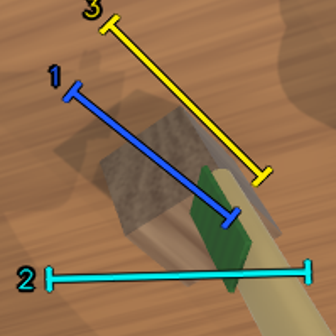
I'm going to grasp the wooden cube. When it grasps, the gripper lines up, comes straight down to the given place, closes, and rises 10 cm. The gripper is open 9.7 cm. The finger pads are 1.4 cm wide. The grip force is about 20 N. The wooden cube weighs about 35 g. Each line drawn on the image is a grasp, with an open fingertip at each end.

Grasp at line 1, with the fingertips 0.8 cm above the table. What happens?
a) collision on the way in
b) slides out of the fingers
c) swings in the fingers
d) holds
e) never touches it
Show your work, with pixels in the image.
Open fingertips: (72, 91) and (231, 218)
Way in: clear.
The fingers overlap it by 3.1 cm from their tips.
Width at the pads: 3.8 cm
Once gripped, the pads press on it head-on.
Weight: about 35 g
Center of mass: (184, 195), 0.1 cm horizontally from the middle of where it's gripped
The pads can hold that.
Answer: d
